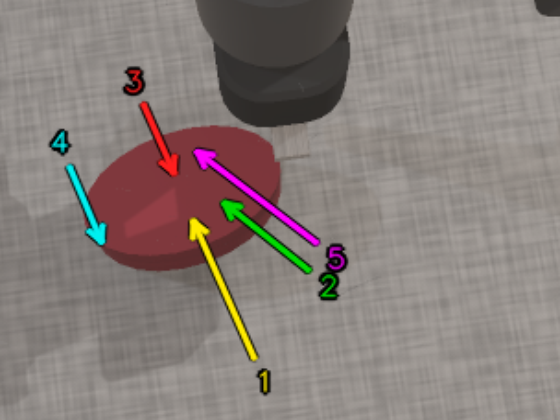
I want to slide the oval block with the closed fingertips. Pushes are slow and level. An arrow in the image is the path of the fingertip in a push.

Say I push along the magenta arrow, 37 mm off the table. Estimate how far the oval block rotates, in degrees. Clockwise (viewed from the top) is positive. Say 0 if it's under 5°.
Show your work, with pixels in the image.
The push goes from [316, 242] to [197, 151].
In the image, it goes mostly left.
The center of mass is at [185, 200]. Projected to the push's height, it's at [183, 192].
The push's line passes above the center of mass.
Pushing left, above the center of mass, turns it counterclockwise.
Answer: -36
